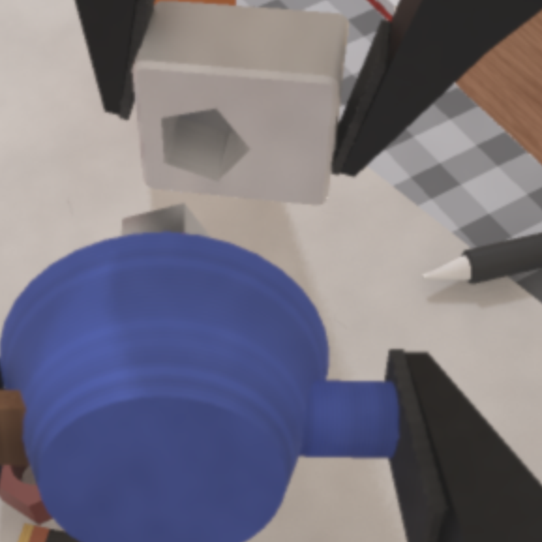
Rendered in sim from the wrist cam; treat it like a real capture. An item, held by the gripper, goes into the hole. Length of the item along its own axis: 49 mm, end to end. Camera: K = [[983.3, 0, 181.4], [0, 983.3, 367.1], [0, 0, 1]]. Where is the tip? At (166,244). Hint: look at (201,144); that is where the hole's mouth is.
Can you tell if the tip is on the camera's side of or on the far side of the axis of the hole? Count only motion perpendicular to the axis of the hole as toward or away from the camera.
Camera's side
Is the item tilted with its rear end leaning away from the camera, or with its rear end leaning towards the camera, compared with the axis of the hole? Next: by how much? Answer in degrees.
Towards, 15°
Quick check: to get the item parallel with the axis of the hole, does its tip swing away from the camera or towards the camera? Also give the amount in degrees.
Towards, 15°
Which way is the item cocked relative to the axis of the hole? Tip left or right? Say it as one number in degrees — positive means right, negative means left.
-8
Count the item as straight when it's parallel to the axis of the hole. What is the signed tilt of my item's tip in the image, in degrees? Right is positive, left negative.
-8°
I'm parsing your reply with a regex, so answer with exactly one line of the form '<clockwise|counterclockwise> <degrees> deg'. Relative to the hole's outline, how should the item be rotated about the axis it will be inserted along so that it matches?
counterclockwise 3 deg
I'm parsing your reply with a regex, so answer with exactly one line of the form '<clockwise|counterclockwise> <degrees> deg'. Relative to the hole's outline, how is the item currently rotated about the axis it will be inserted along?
clockwise 3 deg
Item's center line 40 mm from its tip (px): (163,429)
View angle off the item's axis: 33°
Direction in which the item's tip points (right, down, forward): [0.00, -0.65, 0.76]
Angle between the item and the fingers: 0°
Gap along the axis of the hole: 31.3 mm
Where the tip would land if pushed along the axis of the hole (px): (203,111)
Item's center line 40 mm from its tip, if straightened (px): (104,471)
